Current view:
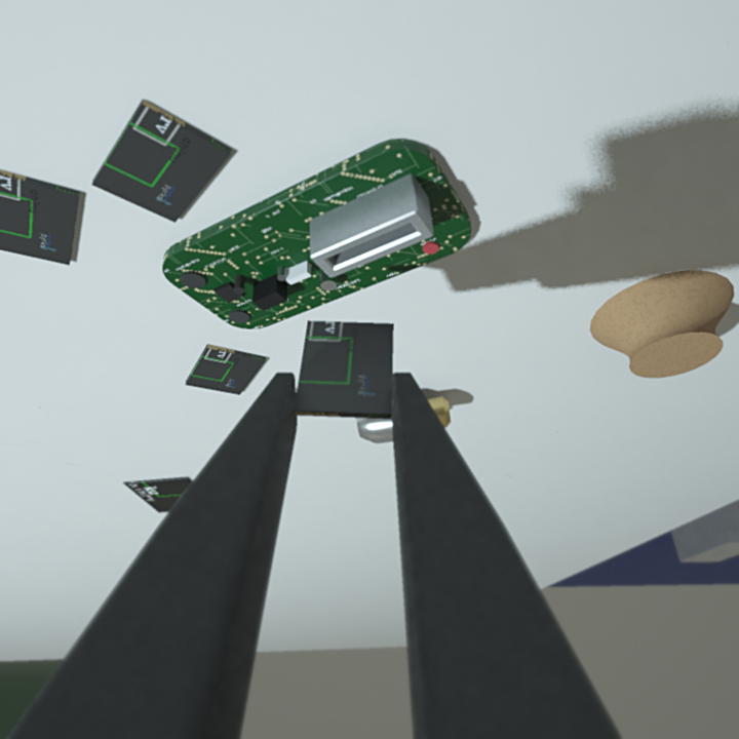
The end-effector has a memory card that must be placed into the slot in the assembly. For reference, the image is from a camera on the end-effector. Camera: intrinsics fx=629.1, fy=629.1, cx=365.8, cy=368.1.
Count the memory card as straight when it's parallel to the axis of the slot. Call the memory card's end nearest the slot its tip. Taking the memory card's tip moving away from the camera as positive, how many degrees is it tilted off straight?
11.9°
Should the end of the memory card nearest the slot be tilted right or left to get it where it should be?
left
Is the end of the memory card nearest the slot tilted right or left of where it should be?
right
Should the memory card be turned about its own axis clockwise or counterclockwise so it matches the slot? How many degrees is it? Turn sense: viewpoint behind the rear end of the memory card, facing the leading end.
29.5° counterclockwise
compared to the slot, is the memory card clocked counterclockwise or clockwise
clockwise
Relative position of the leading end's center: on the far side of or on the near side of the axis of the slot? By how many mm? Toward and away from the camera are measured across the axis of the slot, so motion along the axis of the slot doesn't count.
12 mm to the far side
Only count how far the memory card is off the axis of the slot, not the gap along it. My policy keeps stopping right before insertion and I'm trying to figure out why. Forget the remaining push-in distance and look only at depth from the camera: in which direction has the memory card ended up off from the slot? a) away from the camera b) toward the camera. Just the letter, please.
a
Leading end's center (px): (350, 324)
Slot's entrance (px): (371, 247)
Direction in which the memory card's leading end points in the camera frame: [0.04, -0.74, 0.67]
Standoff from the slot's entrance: 16 mm
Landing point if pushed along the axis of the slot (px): (348, 277)
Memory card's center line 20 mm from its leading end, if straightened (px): (354, 387)
